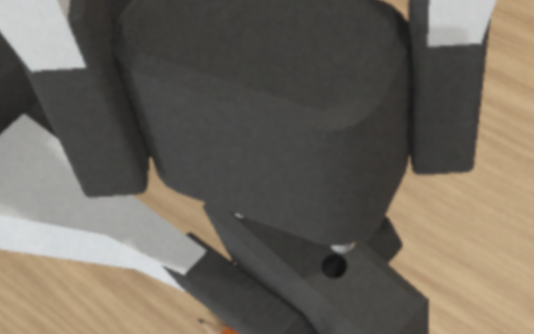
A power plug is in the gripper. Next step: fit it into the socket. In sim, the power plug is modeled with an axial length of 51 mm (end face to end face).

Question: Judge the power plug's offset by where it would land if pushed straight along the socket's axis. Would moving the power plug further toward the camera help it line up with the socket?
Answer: No
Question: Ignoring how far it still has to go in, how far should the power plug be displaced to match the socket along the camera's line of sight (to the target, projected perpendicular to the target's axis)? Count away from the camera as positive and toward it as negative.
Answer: +2.2 mm
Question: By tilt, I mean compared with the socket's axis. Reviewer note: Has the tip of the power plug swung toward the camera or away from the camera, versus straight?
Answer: The tip has swung 9° toward the camera.
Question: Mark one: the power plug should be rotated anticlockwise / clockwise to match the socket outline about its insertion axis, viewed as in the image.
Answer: clockwise
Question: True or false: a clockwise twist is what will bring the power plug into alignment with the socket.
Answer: True
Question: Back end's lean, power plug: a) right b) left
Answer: a
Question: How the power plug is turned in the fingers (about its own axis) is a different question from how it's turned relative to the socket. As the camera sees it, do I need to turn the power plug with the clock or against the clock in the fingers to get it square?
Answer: against
